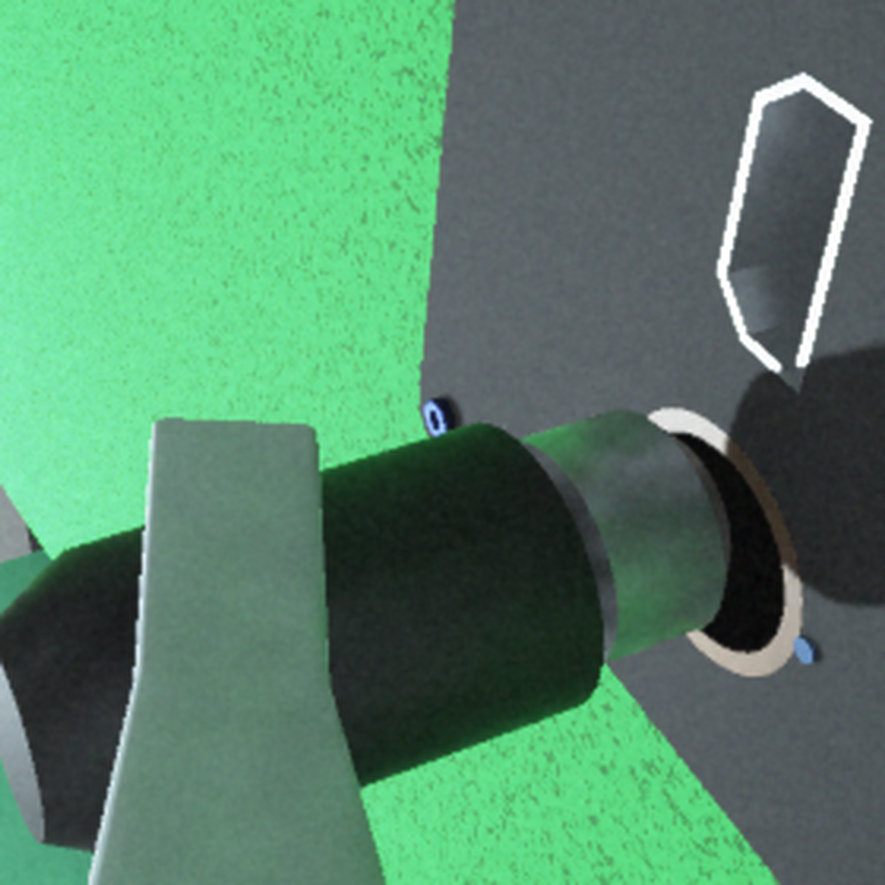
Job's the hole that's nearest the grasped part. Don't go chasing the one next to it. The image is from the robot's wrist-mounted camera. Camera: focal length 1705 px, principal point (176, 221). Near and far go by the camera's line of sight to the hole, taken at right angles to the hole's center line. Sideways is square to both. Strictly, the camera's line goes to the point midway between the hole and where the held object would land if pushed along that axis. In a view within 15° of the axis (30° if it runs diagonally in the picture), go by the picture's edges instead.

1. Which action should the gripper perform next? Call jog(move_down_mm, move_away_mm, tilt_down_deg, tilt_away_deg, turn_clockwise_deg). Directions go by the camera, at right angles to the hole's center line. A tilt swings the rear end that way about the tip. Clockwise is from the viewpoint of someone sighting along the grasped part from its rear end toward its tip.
jog(2.9, 4.9, 0, 0, 0)
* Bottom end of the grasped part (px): (679, 509)
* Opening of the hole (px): (707, 541)
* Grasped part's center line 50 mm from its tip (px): (47, 724)
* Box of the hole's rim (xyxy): [639, 430, 785, 652]
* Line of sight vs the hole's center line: 59°
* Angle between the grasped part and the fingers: 65°
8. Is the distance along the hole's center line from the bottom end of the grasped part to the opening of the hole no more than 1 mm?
No
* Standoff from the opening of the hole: 4.3 mm
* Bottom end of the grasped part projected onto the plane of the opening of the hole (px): (725, 493)
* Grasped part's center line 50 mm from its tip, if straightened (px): (47, 724)
